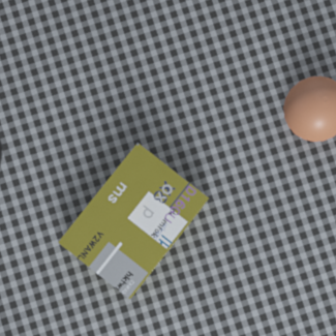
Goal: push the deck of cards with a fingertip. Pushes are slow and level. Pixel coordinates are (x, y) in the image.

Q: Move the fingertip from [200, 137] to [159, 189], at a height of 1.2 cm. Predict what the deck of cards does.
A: It slides along with almost no turn.
